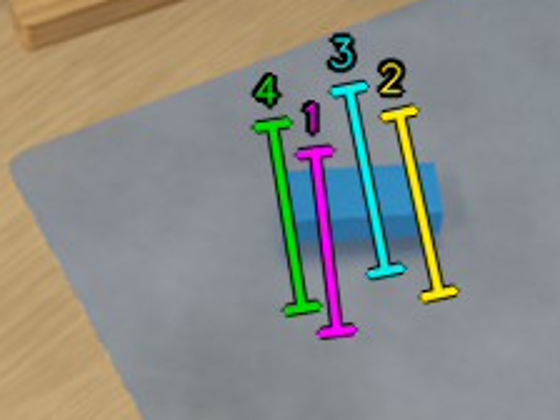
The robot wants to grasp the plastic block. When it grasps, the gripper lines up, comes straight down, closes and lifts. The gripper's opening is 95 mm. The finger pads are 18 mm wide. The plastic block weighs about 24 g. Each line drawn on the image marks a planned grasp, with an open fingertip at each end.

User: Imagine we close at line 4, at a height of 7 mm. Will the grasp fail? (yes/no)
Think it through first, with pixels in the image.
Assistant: Open fingertips: [272, 124] and [302, 308]
Way in: clear.
The fingers overlap it by 9 mm from their tips.
Width at the pads: 25 mm
Once gripped, the pads press on it head-on.
Weight: about 24 g
Center of mass: [359, 202], 29 mm horizontally from the middle of where it's gripped
The pads can hold that.
Answer: no
